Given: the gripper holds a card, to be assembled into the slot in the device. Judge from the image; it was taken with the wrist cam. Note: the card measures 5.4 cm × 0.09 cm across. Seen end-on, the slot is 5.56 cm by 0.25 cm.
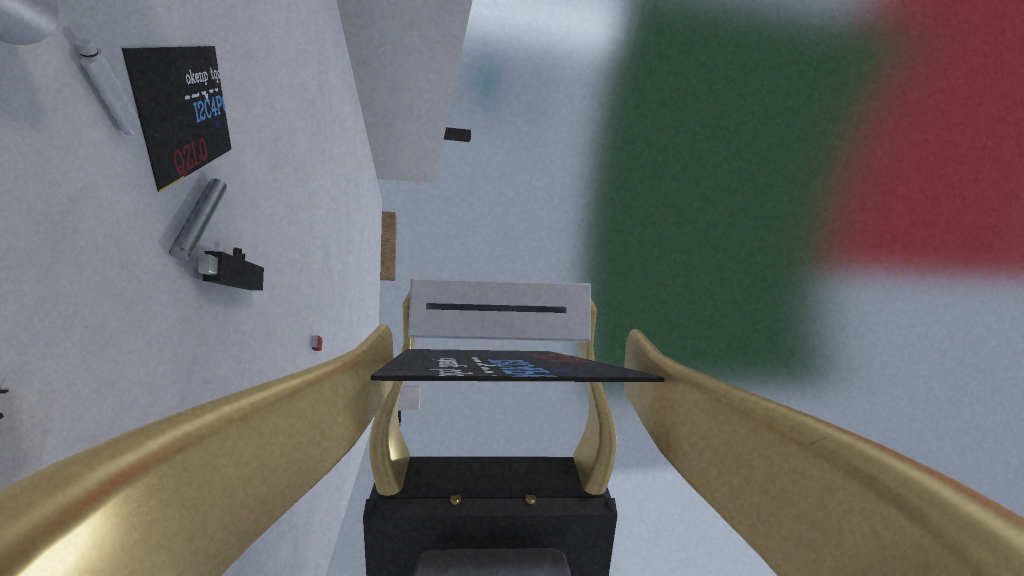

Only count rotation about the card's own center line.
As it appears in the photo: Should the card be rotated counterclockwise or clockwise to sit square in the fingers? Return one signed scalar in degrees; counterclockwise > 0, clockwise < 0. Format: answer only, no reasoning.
0
